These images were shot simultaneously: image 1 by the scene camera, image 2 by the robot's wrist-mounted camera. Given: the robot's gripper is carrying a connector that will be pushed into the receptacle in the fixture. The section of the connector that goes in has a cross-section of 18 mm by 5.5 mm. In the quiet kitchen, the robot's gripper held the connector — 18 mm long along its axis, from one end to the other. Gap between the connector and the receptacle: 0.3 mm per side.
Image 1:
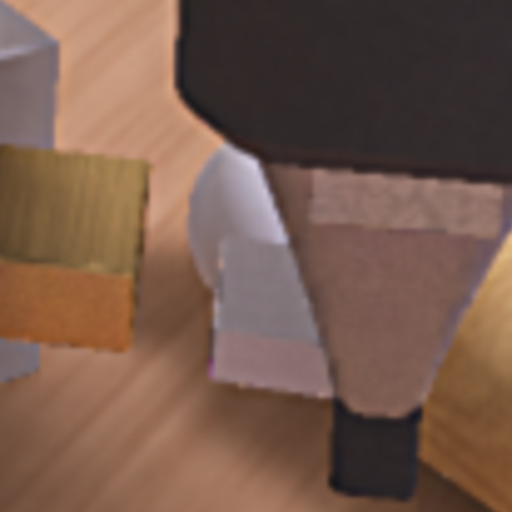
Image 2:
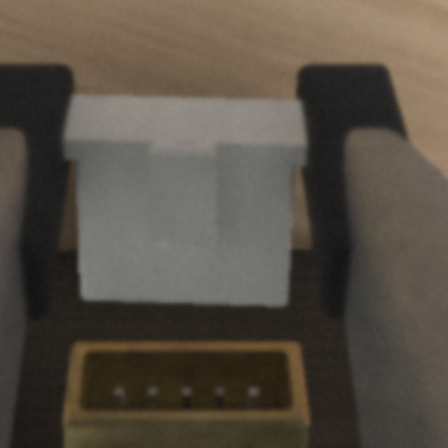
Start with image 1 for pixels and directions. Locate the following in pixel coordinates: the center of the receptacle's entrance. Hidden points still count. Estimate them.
[140, 255]
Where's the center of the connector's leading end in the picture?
[215, 305]
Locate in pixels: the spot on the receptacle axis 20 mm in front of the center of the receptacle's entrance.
[361, 280]
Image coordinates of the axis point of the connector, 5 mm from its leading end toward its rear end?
[269, 313]
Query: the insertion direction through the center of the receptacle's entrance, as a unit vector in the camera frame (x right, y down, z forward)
[-0.99, -0.09, 0.14]
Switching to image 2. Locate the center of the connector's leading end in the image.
[185, 281]
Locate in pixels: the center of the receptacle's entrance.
[186, 379]
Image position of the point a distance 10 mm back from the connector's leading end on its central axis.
[185, 192]
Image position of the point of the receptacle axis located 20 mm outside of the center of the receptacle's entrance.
[186, 207]
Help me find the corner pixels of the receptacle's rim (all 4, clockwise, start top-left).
[84, 349], [288, 349], [294, 410], [77, 410]
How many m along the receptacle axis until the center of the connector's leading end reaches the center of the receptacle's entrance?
0.007 m
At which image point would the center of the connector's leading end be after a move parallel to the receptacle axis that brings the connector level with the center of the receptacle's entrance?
[185, 337]
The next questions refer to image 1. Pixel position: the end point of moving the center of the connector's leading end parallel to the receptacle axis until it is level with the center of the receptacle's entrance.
[137, 296]
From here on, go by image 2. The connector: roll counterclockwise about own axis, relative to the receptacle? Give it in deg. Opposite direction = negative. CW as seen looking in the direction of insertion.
-2
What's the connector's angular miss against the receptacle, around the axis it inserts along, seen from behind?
2 degrees clockwise
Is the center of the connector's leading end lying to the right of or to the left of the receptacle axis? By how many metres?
0.000 m
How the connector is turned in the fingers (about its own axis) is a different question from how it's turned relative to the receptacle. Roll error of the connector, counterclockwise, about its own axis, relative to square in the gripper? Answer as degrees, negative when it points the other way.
-2
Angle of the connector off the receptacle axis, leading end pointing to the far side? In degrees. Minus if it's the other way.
-3
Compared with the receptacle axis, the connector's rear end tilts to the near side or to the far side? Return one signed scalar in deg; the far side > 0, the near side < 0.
3
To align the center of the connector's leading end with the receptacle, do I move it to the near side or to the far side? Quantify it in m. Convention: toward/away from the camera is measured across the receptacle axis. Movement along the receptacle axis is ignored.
near side, 0.004 m
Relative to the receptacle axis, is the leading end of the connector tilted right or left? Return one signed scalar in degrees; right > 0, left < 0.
0
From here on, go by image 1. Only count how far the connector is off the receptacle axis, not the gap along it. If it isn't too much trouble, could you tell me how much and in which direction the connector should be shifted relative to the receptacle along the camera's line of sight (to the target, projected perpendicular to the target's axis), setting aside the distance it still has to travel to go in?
2 mm toward the camera
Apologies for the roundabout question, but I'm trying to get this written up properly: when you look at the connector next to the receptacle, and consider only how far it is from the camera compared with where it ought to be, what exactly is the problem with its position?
It's too far from the camera
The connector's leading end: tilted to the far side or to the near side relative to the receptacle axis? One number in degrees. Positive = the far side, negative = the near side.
-1
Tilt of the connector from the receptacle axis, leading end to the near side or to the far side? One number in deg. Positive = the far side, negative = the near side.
-1
